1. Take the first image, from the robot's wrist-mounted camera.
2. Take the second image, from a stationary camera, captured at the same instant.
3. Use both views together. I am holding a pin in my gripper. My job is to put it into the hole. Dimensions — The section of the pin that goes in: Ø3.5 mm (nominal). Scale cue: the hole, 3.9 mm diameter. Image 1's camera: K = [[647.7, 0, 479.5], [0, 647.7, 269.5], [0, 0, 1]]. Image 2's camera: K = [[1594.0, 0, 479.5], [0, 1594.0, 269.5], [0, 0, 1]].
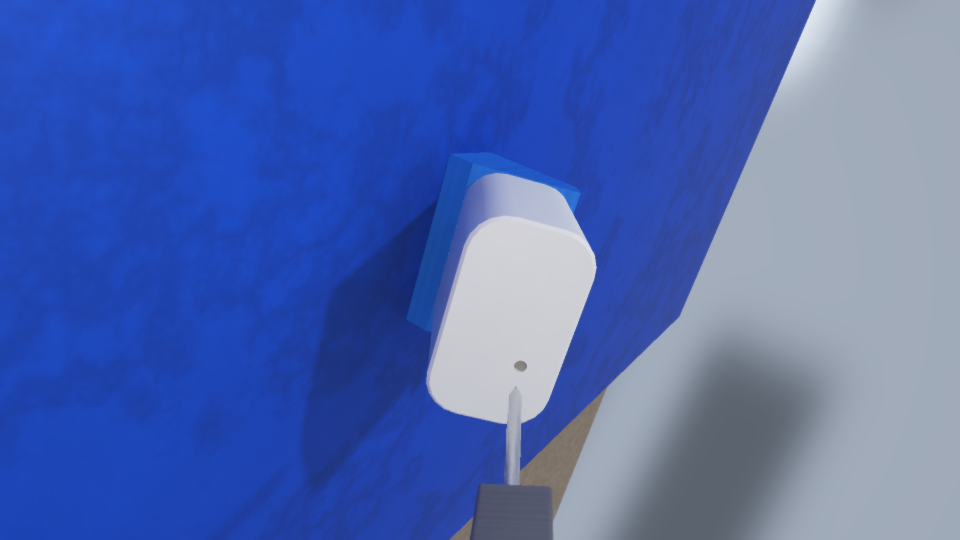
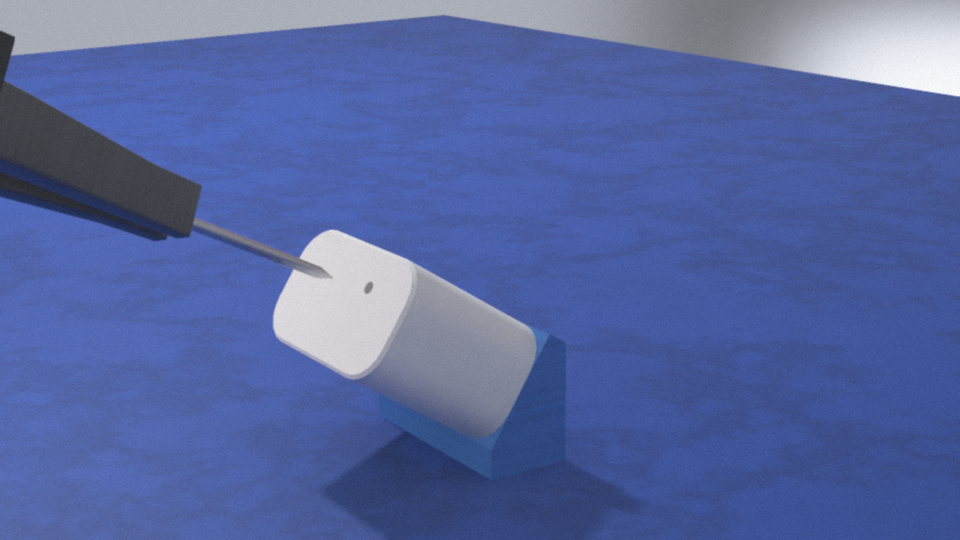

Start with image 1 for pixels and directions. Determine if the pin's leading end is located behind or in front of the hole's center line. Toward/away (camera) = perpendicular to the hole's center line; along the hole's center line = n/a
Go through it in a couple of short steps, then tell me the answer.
Image 1: tip at (515, 386), hole at (520, 366)
Image 2: tip at (332, 277), hole at (368, 287)
Let g be the gap along the axis, d the offset away from image 1's camera, and s the offset to the right in image 1
s ≈ -2.0 mm
In image 1 it looks 5.2 mm out along the axis: 0.51 g + 0.86 d + 0.01 s = 5.2
In image 2 it looks 10.2 mm out along the axis: 0.84 g - 0.49 d + 0.24 s = 10.2
Solving: g = 12.1 mm, d = -1.1 mm
So: In front

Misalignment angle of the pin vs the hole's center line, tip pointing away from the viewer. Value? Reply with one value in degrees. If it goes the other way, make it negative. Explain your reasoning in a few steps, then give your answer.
If it were straight, the pin would be seen about 32° from end-on
It's seen about 31° from end-on
Its rear end leans 32 - 31 = 1° toward the viewer, so its tip points away from the viewer
So: +1

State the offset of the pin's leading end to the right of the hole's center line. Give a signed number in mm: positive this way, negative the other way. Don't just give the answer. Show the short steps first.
Tip at (515, 386), hole at (520, 366)
Gap along the axis ≈ 12.2 mm
Pushed straight in, it lands at (512, 364)
Its miss has a component of 7.0 px to the left
Scale that way ≈ 3.46 px/mm
Offset = 7.0 / 3.46 = 2.0 mm
So: -2.0
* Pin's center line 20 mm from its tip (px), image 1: (513, 429)
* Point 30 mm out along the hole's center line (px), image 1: (529, 428)
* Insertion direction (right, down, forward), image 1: [-0.02, -0.37, 0.93]
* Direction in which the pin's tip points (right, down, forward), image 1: [0.08, -0.35, 0.93]
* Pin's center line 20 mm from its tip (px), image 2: (274, 255)
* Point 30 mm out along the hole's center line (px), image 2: (287, 244)
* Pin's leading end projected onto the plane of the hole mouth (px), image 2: (364, 294)

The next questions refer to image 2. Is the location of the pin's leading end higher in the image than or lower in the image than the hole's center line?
Lower

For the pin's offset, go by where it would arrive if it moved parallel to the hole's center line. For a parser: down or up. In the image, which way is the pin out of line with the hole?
down
